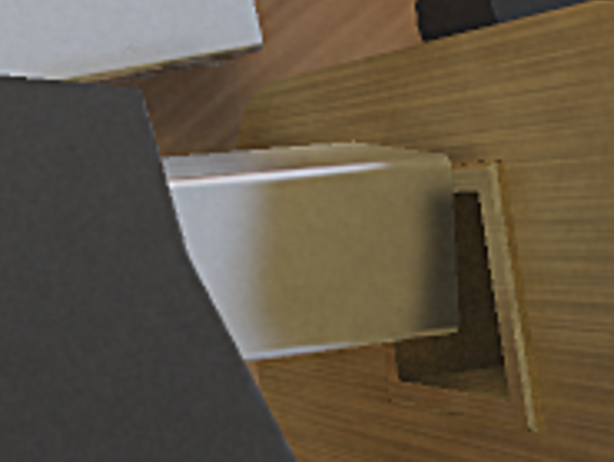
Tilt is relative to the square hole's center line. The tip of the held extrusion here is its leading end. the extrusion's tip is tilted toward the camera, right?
no
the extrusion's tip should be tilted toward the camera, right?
yes
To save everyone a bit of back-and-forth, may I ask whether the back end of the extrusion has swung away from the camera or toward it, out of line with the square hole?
Toward
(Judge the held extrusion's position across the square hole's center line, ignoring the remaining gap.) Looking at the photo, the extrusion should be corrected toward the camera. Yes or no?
Yes
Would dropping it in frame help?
Yes
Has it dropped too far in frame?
No
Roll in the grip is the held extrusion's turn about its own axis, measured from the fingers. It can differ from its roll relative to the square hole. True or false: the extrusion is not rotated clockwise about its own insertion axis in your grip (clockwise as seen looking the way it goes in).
True
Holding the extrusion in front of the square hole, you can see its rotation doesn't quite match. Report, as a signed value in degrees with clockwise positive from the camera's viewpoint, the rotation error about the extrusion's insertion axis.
+9 degrees
